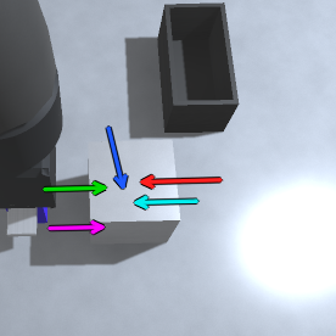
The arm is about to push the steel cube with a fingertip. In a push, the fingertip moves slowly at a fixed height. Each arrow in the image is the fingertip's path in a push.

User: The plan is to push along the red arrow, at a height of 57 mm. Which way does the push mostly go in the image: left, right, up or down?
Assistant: left

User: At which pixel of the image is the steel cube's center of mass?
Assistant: (129, 194)

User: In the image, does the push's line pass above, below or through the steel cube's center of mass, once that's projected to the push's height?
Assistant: Through it

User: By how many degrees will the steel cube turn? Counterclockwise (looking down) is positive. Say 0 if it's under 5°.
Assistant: 0
